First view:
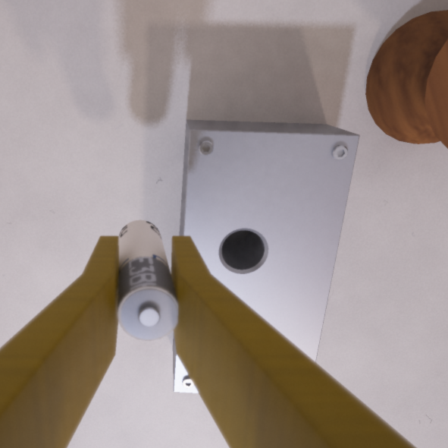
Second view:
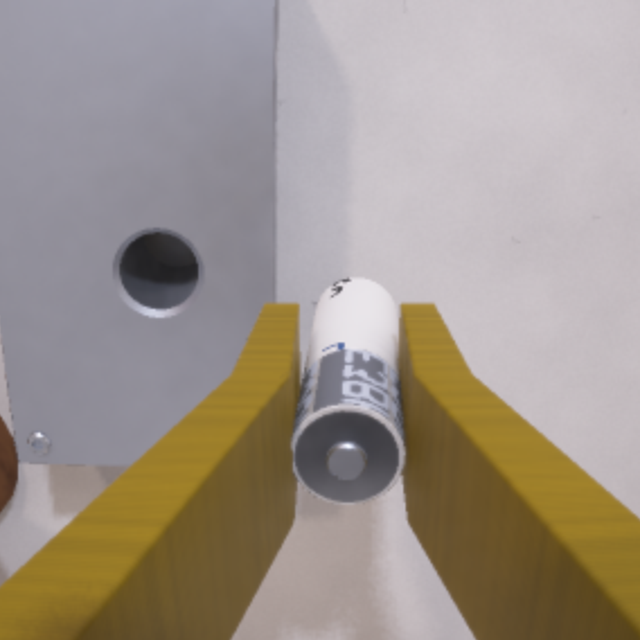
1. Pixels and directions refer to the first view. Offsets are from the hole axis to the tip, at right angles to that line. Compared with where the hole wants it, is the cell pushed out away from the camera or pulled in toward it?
Pulled in

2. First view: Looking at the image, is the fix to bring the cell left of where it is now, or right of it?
The fix is to bring it right.

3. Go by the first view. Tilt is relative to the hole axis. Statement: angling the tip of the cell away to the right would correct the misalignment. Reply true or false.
true

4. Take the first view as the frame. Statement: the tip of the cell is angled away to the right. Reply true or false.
false

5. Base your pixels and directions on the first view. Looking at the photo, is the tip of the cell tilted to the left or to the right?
To the left.
